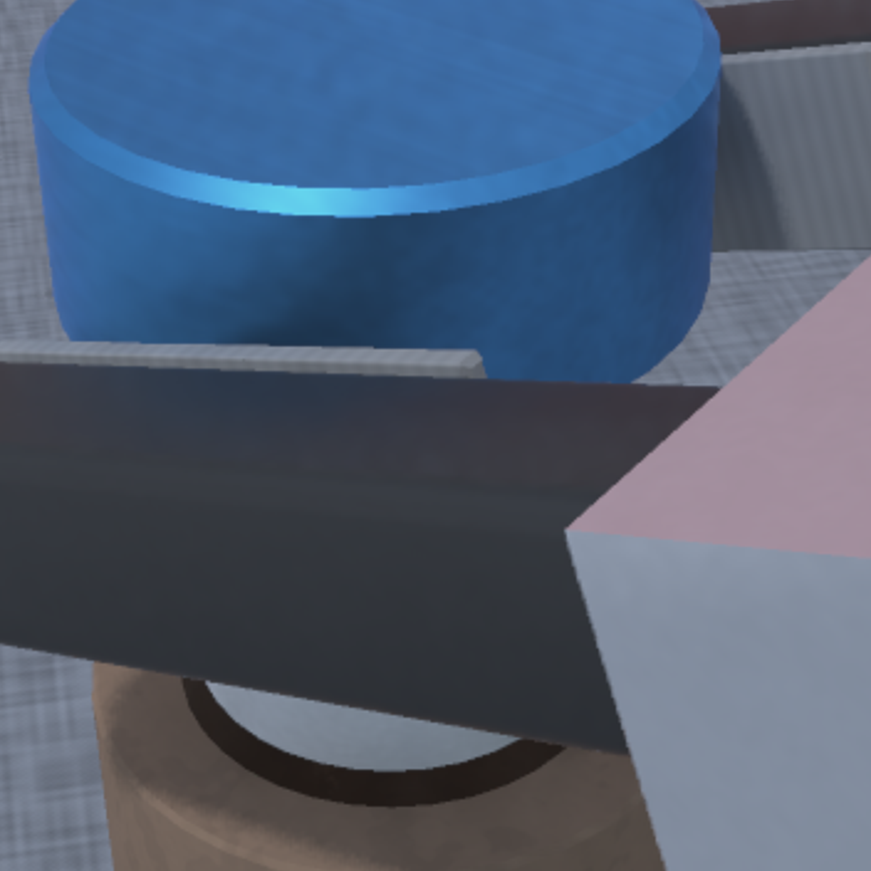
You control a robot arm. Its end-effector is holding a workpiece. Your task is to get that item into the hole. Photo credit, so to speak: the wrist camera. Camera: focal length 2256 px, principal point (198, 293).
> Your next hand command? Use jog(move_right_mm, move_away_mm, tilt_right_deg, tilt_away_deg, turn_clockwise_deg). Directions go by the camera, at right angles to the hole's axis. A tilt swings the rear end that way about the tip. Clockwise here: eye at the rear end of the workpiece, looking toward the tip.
jog(0.0, 0.0, 0, 0, 0)
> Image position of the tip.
(390, 635)
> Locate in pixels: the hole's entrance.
(391, 656)
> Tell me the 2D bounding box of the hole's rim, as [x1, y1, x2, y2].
[183, 528, 605, 806]
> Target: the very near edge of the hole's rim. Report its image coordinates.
(397, 807)
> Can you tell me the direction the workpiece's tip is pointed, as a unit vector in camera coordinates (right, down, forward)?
[0.07, 0.85, 0.52]
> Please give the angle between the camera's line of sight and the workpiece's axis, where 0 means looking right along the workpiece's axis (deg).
50
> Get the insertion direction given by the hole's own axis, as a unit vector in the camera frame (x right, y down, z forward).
[0.07, 0.85, 0.51]
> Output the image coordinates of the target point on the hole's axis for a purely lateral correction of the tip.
(390, 635)
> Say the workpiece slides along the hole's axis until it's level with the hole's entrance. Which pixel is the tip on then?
(391, 657)
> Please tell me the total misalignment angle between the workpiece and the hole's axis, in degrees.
0
